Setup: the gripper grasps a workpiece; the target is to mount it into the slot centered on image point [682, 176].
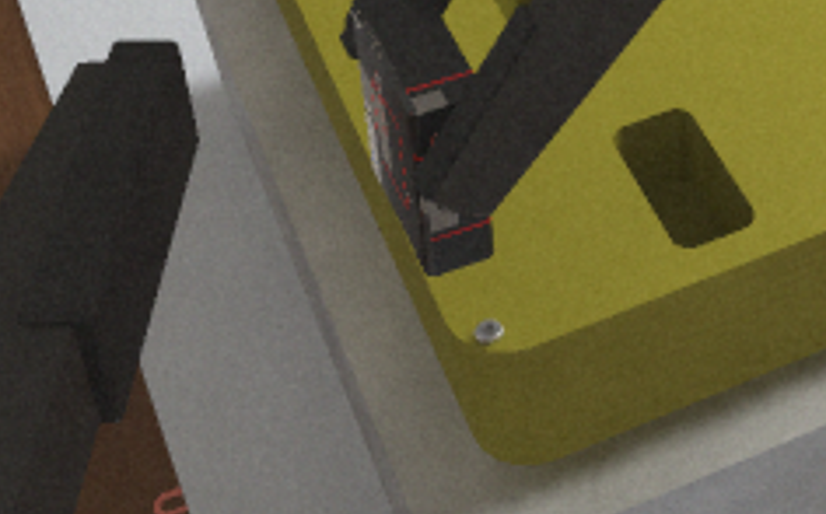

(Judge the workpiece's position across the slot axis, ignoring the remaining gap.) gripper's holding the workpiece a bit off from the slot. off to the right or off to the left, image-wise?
to the left
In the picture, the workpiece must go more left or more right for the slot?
More right
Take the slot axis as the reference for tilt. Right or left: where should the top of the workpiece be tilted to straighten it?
left
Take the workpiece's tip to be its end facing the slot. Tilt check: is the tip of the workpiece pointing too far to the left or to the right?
left
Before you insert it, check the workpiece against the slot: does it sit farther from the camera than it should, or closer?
Closer
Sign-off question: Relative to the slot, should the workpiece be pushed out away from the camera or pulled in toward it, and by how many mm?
Out away from the camera, 12.0 mm
